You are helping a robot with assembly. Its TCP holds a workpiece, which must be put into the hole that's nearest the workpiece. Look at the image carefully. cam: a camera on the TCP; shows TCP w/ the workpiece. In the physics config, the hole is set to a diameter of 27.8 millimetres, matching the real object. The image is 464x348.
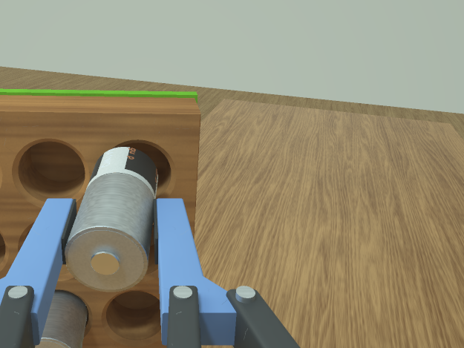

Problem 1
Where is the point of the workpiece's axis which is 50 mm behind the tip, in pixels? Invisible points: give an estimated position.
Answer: (105, 261)
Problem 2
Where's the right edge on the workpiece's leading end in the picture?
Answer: (158, 178)
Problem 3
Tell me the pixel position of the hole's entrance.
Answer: (137, 176)
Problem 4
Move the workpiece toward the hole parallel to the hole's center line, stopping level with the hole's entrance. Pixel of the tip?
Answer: (126, 171)
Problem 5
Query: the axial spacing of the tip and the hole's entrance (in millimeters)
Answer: 3.4 mm
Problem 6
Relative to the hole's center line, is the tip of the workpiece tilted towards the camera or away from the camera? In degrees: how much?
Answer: Towards, 8°
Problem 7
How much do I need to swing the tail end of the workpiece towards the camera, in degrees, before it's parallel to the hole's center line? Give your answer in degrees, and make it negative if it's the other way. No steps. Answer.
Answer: +8
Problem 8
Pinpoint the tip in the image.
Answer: (125, 174)
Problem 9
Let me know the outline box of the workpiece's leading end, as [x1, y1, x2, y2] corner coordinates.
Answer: [94, 146, 157, 201]
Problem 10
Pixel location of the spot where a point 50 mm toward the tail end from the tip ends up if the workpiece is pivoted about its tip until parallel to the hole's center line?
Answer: (119, 243)
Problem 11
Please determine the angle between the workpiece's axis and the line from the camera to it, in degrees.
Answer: 32°
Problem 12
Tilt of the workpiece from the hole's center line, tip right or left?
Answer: Right
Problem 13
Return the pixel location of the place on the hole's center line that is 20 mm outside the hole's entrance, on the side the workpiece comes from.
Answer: (136, 198)
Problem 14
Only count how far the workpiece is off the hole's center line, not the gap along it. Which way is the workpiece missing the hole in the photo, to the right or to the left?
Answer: It's missing it to the left.
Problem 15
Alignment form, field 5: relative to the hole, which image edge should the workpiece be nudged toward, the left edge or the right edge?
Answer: Right edge
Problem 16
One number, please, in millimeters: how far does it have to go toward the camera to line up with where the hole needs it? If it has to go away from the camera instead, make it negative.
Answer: -1.7 mm
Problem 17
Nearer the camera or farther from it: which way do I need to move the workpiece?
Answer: Farther from it.
